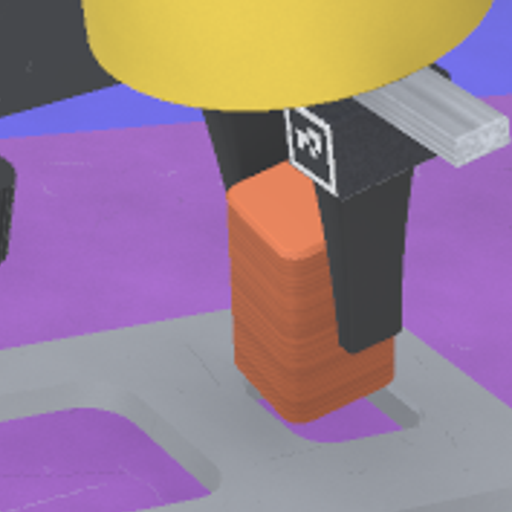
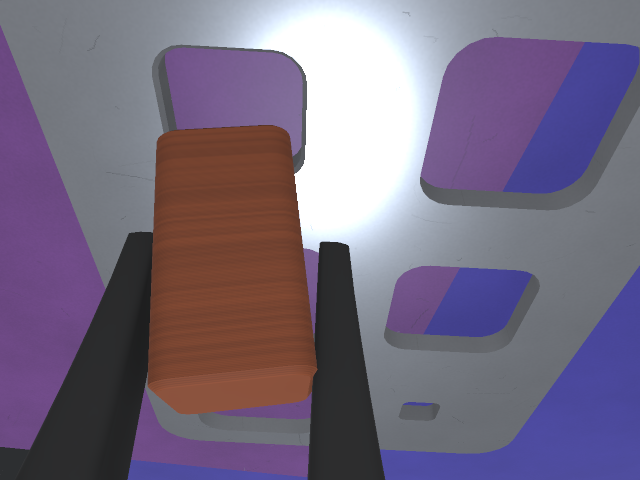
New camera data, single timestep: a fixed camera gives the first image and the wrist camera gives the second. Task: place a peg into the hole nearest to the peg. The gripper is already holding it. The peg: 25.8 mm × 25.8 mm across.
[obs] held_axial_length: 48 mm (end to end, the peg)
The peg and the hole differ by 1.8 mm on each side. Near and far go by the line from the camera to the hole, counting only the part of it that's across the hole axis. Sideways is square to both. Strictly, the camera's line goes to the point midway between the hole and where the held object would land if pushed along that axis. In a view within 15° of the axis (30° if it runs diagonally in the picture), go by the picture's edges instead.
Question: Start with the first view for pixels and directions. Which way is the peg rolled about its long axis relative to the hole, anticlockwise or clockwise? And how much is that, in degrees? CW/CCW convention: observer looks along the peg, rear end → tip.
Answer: 0.0°

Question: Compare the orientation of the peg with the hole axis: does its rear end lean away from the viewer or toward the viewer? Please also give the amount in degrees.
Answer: 18.6° toward

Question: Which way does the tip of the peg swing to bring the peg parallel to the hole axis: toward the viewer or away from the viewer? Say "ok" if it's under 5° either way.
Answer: Toward

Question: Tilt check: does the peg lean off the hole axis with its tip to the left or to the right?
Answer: Right

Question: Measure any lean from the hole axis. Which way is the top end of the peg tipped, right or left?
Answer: It's tipped left.

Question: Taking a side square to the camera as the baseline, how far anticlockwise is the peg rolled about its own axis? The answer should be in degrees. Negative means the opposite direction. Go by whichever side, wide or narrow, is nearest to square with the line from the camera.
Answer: 31.6

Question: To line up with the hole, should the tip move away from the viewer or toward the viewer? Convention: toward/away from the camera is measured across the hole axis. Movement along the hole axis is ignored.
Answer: Away

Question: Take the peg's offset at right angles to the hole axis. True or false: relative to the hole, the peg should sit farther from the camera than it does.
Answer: True
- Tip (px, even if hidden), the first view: [313, 371]
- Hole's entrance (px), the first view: [332, 399]
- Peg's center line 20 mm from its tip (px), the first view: [312, 301]
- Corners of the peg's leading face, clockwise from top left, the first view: [234, 361], [331, 315], [394, 381], [295, 428]
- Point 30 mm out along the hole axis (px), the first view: [356, 270]
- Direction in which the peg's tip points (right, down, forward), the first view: [0.19, 0.64, 0.74]
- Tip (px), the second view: [228, 163]
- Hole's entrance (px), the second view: [233, 119]
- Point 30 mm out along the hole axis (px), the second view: [206, 211]
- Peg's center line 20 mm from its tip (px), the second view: [232, 247]
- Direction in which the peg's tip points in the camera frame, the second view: [-0.12, -0.88, 0.46]
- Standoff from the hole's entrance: 7.8 mm
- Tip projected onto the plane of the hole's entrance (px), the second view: [234, 143]
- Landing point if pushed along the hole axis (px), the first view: [307, 404]
